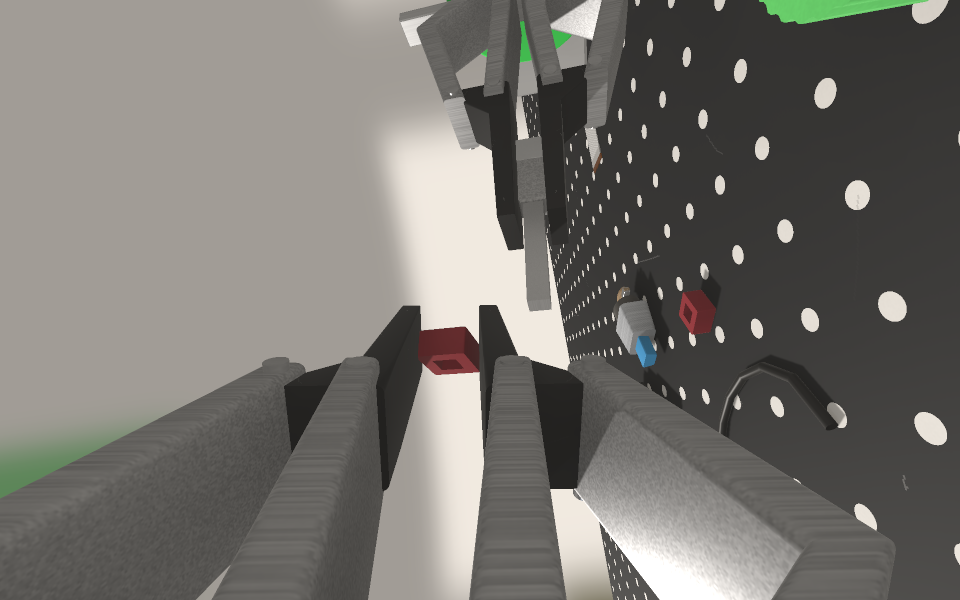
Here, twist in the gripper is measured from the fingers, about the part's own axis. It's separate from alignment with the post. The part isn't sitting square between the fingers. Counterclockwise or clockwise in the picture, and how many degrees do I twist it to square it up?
Clockwise, 19°

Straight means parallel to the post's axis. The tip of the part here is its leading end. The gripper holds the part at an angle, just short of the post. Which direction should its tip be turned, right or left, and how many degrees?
Left, 2 degrees

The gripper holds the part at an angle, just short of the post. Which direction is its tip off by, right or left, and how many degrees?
Right, 2 degrees

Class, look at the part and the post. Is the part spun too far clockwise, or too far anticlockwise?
anticlockwise

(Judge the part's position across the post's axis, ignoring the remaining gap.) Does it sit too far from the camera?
Yes.

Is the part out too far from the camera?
Yes

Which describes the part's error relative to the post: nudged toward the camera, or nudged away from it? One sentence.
It's nudged away from the camera.

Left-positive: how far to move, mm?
-27 mm
